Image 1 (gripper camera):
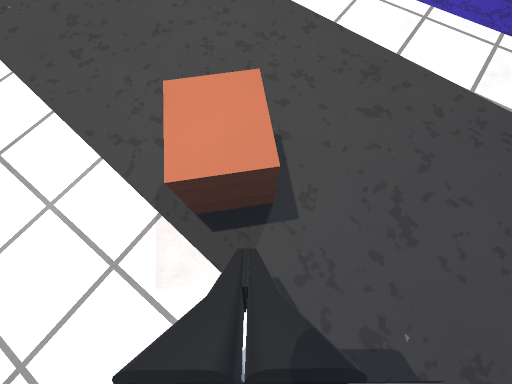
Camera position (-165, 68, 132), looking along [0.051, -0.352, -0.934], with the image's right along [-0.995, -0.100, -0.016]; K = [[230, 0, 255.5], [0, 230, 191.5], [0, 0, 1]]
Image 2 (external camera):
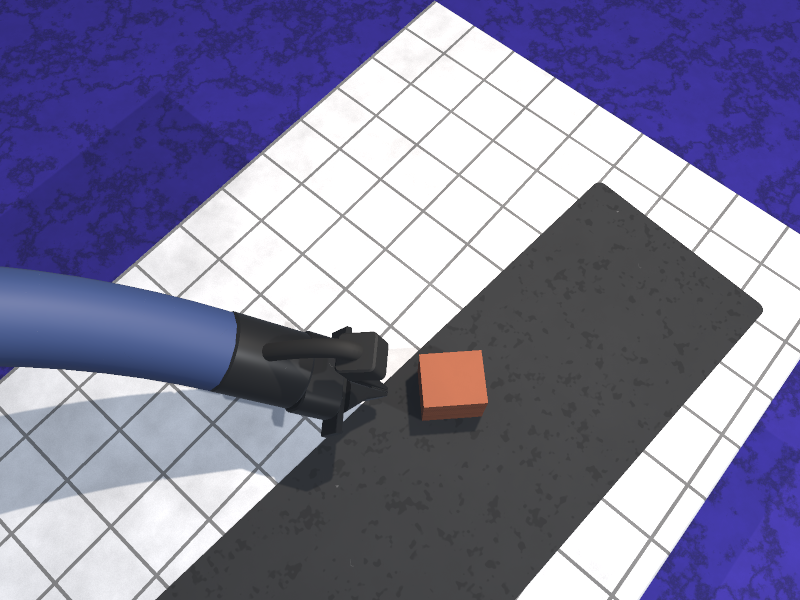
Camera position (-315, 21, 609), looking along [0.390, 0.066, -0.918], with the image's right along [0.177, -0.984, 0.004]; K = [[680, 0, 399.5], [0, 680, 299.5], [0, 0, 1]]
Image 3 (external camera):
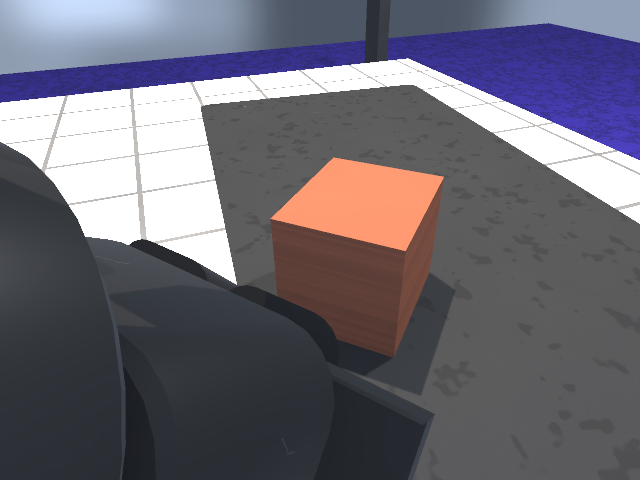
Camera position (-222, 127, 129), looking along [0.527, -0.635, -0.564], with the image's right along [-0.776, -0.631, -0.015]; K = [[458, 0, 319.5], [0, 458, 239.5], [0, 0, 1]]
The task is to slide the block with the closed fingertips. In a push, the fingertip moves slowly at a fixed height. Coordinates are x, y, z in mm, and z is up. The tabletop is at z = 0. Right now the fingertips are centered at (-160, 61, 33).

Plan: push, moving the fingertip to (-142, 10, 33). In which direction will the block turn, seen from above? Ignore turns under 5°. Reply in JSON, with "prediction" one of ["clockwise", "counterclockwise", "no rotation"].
{"prediction": "no rotation"}
